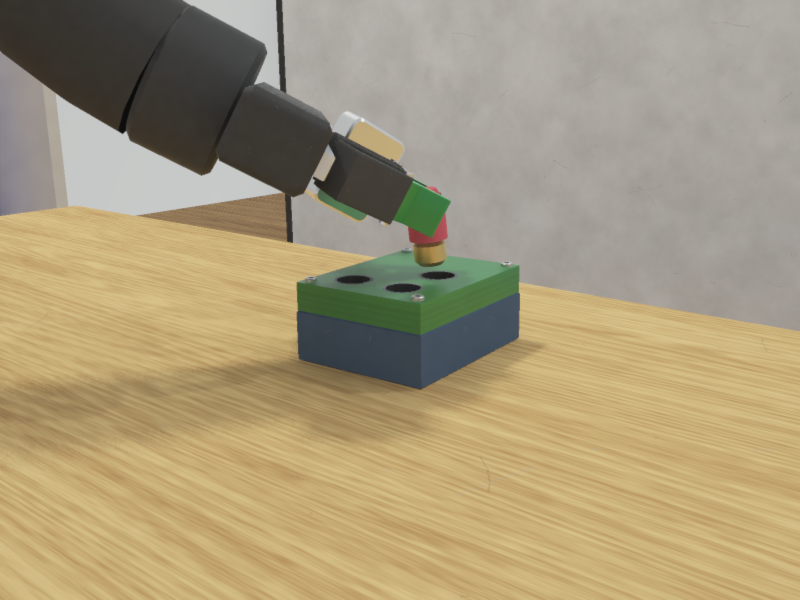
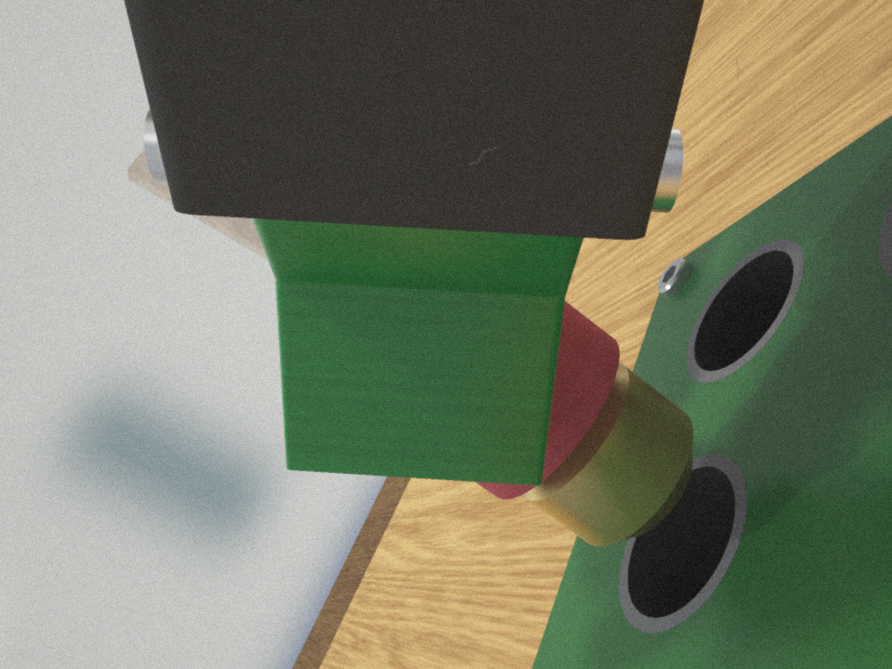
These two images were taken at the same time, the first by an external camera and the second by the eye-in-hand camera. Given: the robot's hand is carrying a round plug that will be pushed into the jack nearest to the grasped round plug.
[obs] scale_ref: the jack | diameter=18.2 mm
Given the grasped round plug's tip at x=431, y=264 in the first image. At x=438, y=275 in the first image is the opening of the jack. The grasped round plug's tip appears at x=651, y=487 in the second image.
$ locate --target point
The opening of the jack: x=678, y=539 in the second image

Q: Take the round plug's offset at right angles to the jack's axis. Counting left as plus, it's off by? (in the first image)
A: 4 mm
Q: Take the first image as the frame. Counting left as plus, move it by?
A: -4 mm
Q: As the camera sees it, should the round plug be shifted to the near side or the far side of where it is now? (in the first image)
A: the far side
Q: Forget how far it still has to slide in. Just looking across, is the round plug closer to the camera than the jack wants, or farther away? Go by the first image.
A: closer
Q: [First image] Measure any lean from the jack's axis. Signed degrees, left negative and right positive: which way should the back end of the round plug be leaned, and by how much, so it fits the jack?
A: +5.9°
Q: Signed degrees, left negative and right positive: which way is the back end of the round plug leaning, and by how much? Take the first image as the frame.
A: -5.9°
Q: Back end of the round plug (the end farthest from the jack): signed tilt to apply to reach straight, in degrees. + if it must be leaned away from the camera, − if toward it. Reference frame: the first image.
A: 1.6°
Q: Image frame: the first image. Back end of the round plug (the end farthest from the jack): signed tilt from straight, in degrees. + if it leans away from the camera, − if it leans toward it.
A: -1.6°
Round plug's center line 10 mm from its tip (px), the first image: x=429, y=246
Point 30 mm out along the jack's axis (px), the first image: x=438, y=220
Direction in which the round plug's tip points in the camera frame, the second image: [0.79, 0.58, 0.18]
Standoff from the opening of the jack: 6 mm
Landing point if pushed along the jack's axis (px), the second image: x=698, y=515
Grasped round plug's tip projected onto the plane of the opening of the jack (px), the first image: x=431, y=275
